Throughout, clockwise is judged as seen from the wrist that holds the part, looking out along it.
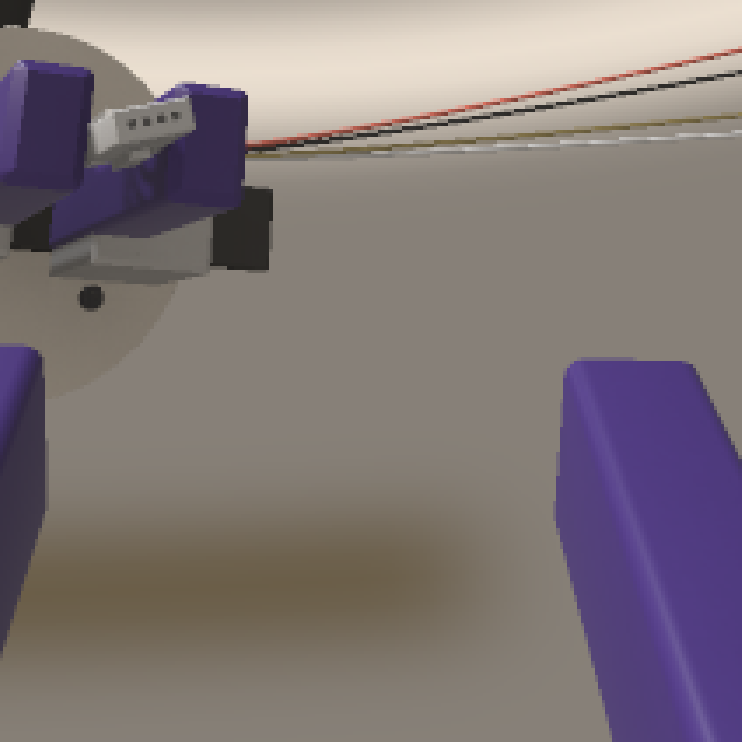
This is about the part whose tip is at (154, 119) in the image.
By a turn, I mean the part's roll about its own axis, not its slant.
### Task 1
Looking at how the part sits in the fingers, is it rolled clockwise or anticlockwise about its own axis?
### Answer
clockwise
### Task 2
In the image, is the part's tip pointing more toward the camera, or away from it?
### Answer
toward
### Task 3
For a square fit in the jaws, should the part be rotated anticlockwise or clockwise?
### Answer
anticlockwise
